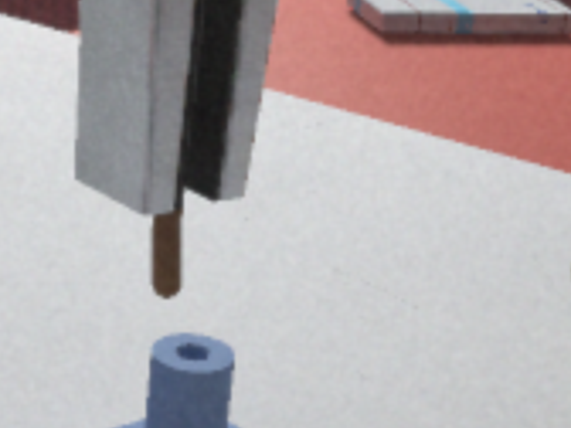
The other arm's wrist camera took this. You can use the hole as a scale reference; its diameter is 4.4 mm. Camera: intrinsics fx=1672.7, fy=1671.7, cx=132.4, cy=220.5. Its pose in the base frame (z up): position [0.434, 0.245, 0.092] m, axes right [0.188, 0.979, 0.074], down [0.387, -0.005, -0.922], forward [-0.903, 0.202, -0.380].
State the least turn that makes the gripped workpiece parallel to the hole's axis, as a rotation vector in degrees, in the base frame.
[-5, -3, 0]
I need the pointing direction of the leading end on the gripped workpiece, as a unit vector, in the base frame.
[-0.05, 0.09, -1.00]
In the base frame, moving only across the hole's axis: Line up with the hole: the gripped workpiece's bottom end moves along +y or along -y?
+y
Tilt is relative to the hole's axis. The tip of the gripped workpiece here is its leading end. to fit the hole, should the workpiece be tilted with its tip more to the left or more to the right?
left
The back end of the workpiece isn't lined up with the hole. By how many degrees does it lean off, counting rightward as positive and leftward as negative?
-4°
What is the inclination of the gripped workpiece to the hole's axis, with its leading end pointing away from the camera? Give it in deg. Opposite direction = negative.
4
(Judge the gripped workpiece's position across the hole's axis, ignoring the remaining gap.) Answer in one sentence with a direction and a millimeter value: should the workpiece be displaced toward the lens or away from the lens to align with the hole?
It should be displaced 3.4 mm away from the lens.
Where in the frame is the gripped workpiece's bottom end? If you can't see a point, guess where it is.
(166, 296)
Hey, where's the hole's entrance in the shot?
(193, 352)
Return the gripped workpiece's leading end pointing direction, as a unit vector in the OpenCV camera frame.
[0.00, 0.90, 0.44]
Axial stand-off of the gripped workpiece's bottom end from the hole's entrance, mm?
10.0 mm
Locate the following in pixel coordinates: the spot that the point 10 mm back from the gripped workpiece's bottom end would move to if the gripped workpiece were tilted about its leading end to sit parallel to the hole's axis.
(172, 230)
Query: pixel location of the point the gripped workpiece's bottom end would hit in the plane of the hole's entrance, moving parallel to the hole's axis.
(160, 360)
